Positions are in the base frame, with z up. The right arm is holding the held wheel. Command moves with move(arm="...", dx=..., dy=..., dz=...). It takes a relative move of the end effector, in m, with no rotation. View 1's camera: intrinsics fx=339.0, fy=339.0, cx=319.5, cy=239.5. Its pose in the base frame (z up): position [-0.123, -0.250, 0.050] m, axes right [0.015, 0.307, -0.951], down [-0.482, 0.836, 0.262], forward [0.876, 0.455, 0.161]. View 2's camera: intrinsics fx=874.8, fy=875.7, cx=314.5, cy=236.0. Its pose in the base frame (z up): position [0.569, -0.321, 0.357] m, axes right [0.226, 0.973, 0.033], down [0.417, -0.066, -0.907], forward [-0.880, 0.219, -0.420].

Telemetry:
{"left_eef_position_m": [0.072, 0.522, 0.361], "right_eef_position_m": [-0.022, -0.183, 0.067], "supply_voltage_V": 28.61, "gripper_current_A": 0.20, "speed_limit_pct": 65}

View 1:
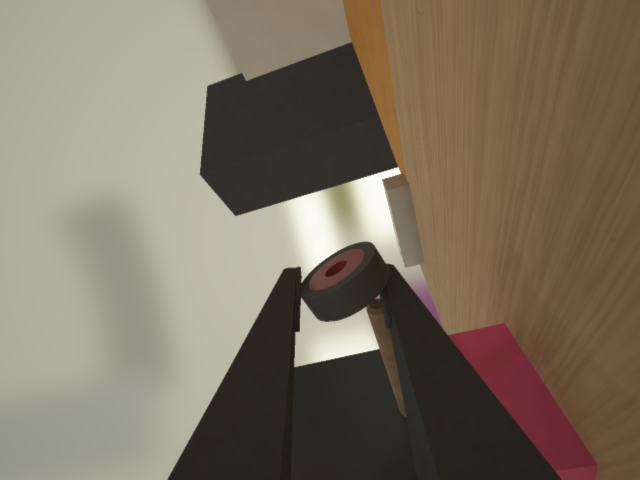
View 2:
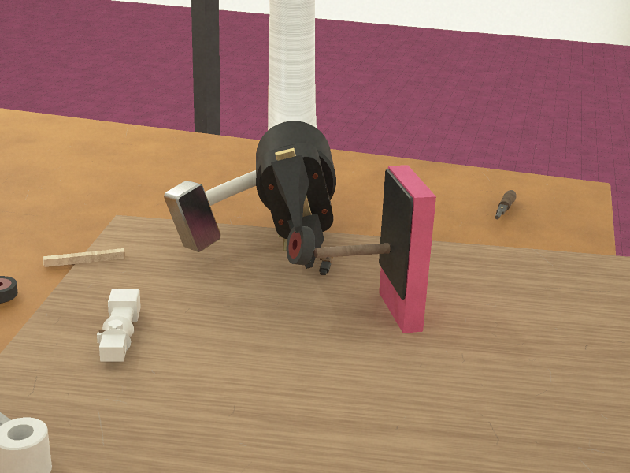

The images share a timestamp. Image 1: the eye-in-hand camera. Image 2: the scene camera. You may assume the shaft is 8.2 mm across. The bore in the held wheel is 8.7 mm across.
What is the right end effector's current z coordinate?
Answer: 0.067

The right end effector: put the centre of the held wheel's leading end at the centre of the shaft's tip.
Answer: move(arm="right", dx=-0.001, dy=0.007, dz=-0.007)
